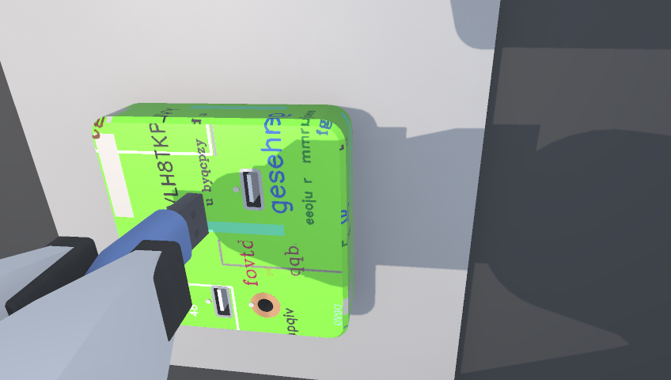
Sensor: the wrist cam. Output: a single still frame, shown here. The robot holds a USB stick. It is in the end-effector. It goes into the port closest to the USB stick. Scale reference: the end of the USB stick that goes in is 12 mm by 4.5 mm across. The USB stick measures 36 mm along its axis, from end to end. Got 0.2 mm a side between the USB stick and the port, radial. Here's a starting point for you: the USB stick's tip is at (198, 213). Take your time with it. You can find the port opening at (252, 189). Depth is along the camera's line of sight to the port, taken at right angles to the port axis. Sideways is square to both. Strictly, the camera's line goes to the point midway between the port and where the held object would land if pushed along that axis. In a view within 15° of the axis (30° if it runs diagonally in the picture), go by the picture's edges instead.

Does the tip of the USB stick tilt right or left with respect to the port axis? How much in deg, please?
right, 4.0°
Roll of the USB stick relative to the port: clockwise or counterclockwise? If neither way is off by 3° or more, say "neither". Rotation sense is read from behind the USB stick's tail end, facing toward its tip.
neither
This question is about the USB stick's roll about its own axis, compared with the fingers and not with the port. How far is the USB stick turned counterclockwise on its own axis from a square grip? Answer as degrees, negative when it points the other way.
0.0
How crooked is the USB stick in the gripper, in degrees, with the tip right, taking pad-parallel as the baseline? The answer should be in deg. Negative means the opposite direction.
6.6
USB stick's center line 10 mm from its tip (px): (177, 231)
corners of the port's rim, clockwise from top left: (242, 171), (257, 172), (261, 207), (246, 206)
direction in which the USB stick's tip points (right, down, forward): [0.23, -0.41, 0.88]
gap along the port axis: 24.7 mm
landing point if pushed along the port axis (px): (231, 177)
